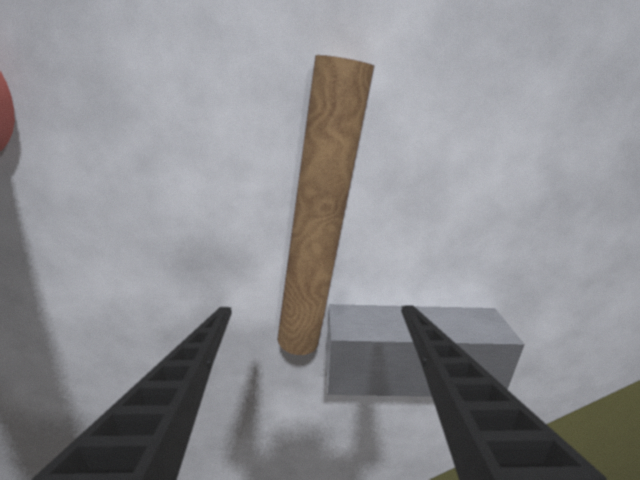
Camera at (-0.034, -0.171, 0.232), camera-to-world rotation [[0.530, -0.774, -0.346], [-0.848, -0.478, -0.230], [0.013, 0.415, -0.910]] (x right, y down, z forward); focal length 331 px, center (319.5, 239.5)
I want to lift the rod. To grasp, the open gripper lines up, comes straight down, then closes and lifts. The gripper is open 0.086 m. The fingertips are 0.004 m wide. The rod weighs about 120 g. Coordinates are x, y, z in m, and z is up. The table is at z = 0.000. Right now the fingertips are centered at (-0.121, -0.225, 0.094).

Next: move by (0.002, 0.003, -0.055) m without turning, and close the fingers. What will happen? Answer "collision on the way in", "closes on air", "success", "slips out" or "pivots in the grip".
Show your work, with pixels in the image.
Open fingertips: (247, 254) and (379, 253)
Their height above the table: 0.039 m
Way in: clear.
Between the pads: nothing. They close 0.004 m short of it.
Answer: closes on air

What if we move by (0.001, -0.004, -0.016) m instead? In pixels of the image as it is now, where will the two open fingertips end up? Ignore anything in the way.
(245, 294) and (400, 292)

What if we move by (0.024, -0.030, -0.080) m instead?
(309, 237) and (427, 236)

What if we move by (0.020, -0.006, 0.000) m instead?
(260, 285) and (435, 284)

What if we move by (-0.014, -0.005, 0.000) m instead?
(228, 332) and (392, 330)

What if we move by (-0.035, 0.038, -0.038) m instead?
(165, 285) and (303, 284)

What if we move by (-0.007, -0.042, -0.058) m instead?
(300, 291) and (422, 290)

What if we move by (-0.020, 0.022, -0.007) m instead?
(180, 311) and (342, 309)

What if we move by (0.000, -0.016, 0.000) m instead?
(259, 322) and (425, 321)
